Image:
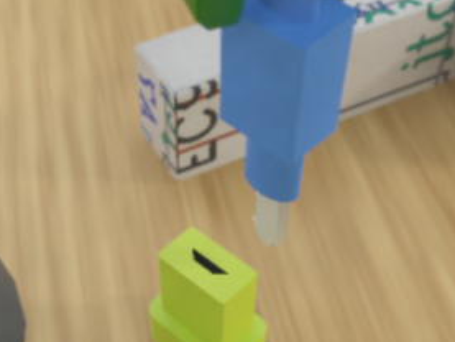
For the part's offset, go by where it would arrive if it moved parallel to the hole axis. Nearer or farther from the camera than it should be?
farther
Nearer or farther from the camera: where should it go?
nearer
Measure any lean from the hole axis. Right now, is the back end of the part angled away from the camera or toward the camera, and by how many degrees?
Toward the camera, 3 degrees
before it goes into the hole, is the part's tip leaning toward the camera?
no
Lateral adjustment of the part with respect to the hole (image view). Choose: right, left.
Left
